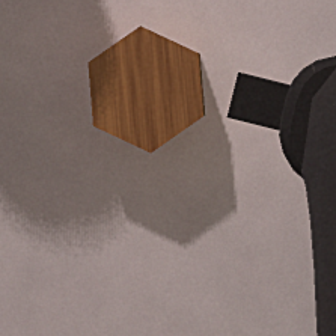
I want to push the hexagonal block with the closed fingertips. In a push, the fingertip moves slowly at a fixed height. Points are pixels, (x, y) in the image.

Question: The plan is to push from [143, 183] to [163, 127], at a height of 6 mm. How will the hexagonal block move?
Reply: It slides, and turns counterclockwise by about 15° (seen from above).
